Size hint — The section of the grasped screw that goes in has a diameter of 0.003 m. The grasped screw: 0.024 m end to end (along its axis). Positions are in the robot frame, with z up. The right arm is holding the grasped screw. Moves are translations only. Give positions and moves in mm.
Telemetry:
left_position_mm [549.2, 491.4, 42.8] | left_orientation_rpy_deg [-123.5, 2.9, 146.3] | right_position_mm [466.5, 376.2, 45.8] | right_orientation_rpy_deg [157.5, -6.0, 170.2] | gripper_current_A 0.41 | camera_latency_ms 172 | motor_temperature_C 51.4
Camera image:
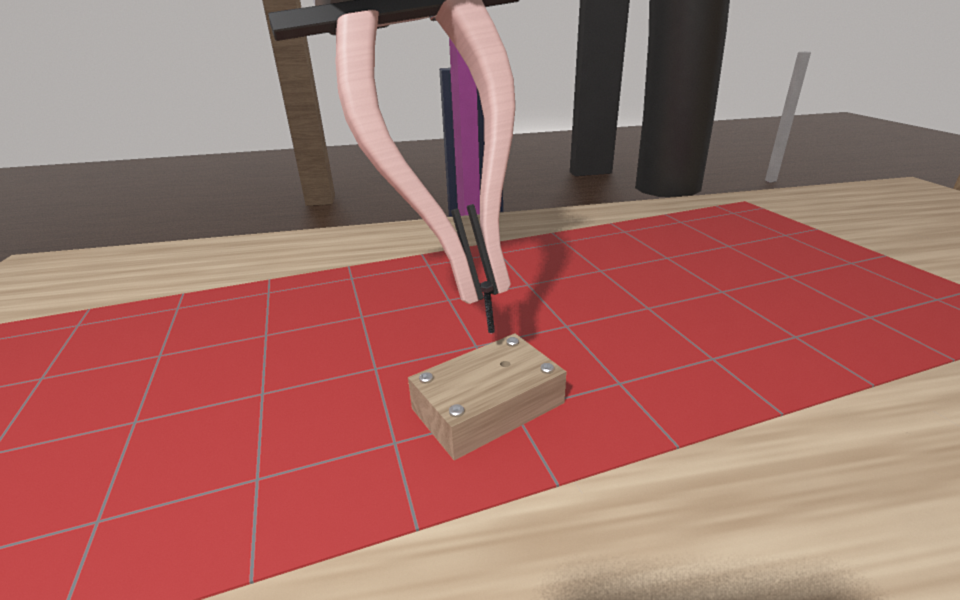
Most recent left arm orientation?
[-123.5, 2.9, 146.3]
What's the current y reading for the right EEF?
376.2
